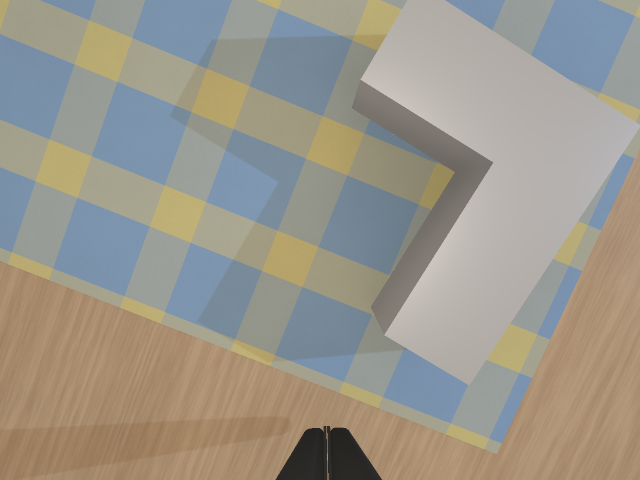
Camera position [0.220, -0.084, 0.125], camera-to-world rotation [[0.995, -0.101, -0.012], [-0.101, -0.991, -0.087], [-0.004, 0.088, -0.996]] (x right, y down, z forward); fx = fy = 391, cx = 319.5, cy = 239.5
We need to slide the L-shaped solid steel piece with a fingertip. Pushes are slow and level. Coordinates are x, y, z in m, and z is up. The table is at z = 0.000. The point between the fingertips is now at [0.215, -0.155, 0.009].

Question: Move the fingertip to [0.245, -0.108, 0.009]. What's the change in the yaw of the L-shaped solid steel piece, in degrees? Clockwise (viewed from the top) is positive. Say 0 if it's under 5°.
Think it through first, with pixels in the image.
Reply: The push goes from [326, 435] to [411, 276].
In the image, it goes mostly up.
The center of mass is at [470, 184]. Projected to the push's height, it's at [464, 185].
The push's line passes through the center of mass.
Pushing up, through the center of mass, slides it with almost no turn.
Answer: 0

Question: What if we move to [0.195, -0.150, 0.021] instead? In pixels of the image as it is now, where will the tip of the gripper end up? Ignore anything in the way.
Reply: [255, 451]
